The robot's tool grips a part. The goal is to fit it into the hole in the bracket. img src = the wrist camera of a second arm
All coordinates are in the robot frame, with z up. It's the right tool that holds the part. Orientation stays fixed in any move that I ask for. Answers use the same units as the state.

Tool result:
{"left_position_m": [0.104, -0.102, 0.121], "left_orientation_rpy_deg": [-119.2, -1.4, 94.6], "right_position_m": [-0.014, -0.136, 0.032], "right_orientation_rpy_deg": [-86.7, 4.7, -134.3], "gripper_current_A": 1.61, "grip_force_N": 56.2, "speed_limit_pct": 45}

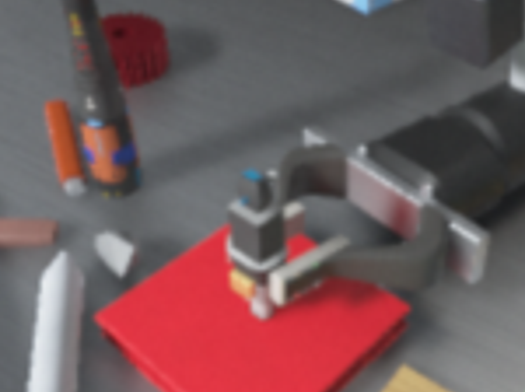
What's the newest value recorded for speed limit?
45%
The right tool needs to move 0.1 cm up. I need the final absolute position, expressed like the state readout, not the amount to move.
[-0.014, -0.136, 0.033]
